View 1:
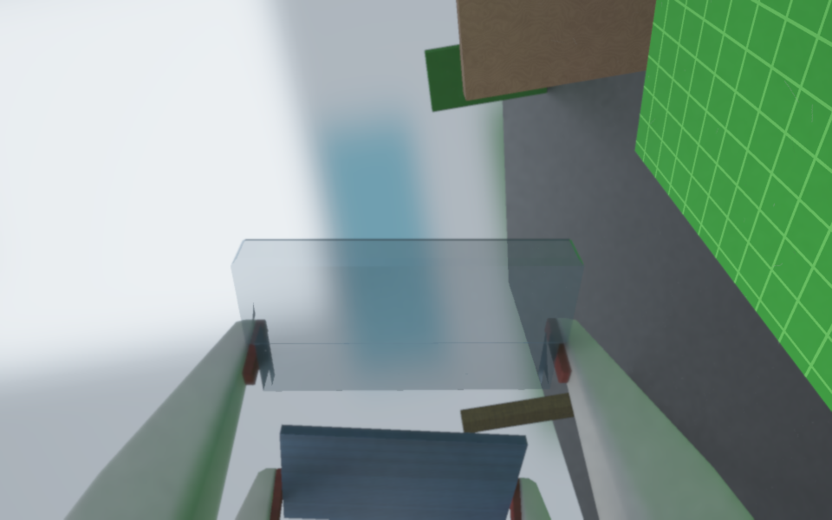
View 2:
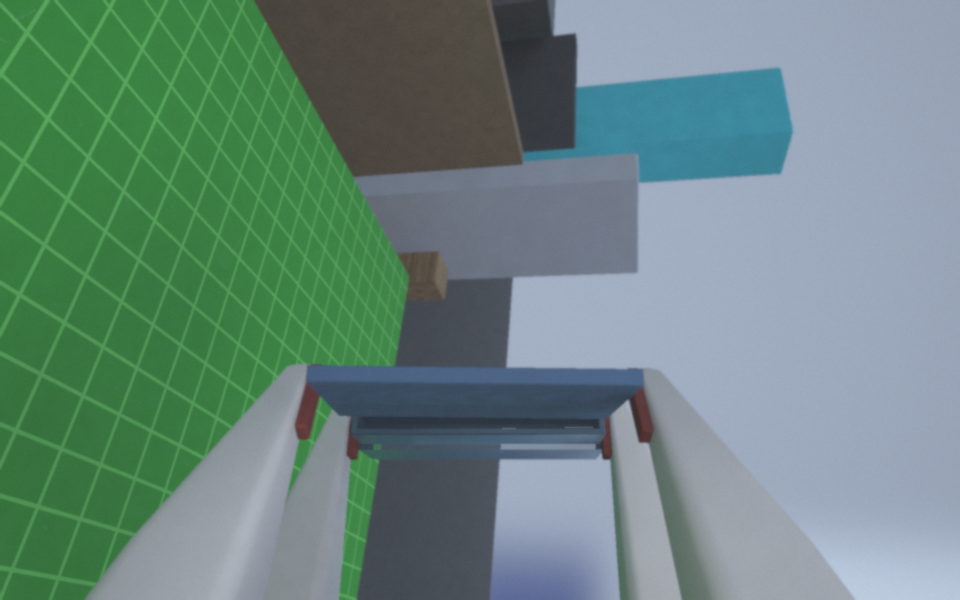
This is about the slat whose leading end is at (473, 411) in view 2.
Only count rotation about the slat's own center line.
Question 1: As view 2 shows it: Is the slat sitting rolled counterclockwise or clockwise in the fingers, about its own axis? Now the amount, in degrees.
0 degrees

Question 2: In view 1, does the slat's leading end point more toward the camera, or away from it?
toward
